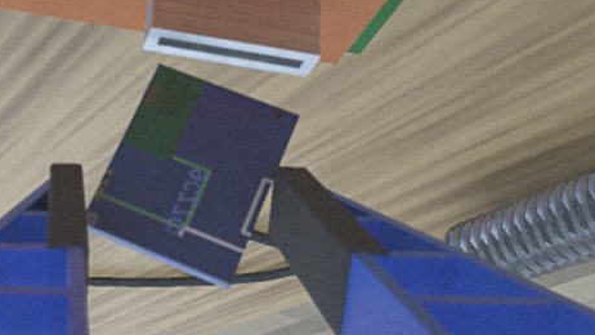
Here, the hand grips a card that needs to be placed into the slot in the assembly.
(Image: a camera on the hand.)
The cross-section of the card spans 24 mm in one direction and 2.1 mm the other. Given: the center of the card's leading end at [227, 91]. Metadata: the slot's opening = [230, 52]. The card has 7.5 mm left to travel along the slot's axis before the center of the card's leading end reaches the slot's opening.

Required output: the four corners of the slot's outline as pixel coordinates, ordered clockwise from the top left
[160, 36], [304, 60], [299, 68], [156, 44]

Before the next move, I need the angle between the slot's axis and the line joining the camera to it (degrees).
55

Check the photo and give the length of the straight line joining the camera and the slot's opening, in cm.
15.7 cm

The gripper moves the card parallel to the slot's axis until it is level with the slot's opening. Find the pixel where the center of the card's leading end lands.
[229, 52]

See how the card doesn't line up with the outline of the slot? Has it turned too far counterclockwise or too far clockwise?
counterclockwise

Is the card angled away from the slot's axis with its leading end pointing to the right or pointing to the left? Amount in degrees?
18° right

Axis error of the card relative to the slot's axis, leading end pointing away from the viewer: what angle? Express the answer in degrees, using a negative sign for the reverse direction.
5
